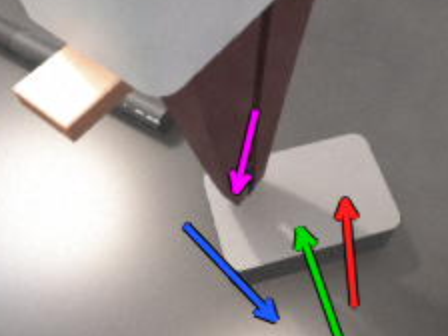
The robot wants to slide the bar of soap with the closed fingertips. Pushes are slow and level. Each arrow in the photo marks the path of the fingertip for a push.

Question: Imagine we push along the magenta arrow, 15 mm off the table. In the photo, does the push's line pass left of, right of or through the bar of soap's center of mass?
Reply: Left of it

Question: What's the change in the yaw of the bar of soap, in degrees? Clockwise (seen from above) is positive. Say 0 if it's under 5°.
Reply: -22
